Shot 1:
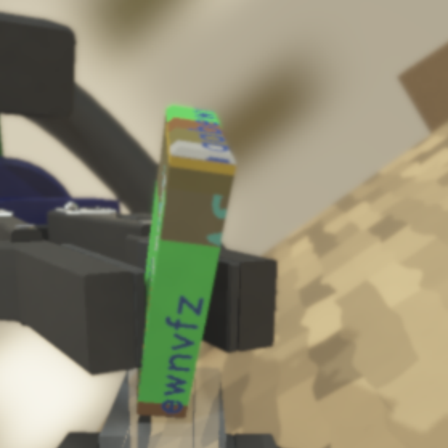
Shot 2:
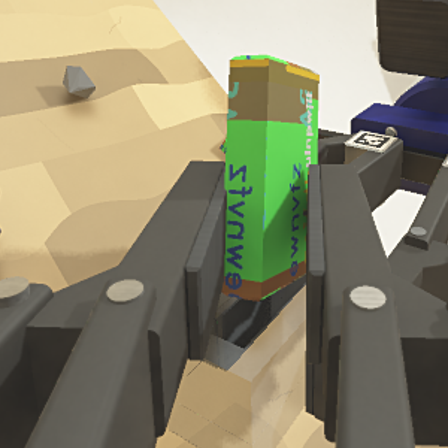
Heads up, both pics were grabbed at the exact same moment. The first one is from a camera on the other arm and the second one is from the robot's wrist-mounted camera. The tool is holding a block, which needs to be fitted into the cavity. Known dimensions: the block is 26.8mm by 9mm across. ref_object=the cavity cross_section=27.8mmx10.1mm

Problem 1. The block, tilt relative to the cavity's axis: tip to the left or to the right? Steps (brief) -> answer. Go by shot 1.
Tip at (159,375)
30 mm back along its center line: (181,236)
If it were straight, that would be at (157,221)
The difference has a component of 23.3 px to the right
At about 5.63 px/mm, that's 23.3 / 5.63 = 4.1 mm
Its tail end leans asin(4.1 / 30) = 8° that way, so its tip points to the left
So: left
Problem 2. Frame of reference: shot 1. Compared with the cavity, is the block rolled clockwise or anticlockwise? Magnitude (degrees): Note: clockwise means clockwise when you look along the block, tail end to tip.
6° anticlockwise
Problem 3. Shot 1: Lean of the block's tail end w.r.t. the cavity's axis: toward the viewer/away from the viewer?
toward
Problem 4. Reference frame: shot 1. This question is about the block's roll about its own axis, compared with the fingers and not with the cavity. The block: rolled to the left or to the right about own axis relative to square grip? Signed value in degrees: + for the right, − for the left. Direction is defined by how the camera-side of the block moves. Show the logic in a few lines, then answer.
Across its tip, its midline runs from (141,373) to (176,377)
Square in the fingers, that would run from (142,378) to (175,372)
So it's rolled about 23° to the left
So: -23
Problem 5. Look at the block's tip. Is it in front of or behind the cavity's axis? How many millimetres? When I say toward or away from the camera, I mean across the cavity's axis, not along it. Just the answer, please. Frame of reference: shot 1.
0.5 mm in front
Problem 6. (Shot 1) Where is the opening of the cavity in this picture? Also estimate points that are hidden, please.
(169,396)
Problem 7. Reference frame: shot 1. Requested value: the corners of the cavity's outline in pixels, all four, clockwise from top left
(150,374), (194,374), (192,423), (136,422)
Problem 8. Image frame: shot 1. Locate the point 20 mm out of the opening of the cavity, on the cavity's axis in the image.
(168,299)
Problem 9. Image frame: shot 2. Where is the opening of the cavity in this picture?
(262,300)
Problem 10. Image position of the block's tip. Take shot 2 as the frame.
(271,283)
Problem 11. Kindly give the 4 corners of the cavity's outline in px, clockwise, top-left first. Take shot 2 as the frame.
(203,329), (277,262), (313,275), (243,348)
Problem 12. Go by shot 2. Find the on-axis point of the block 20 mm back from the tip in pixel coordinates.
(274,190)
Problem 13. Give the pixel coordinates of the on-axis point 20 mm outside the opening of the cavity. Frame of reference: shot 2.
(261,219)
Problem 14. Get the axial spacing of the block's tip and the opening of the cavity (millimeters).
4.7
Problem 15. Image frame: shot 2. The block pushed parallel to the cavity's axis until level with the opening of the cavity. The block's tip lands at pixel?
(271,301)
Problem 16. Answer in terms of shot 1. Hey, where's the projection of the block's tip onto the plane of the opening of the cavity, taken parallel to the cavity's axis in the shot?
(159,397)
